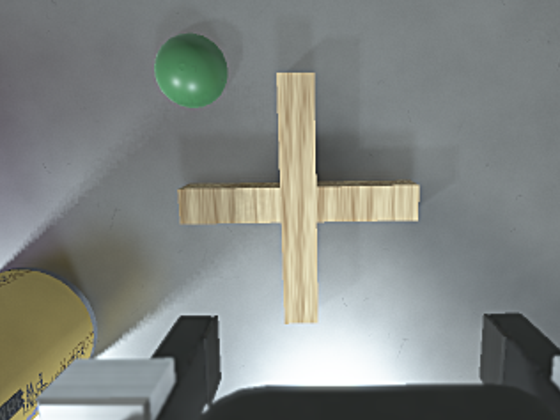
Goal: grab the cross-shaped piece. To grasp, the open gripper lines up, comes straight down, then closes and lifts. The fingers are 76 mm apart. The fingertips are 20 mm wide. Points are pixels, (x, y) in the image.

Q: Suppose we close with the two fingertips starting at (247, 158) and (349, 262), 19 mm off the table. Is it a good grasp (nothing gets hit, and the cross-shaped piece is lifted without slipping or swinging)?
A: Yes.
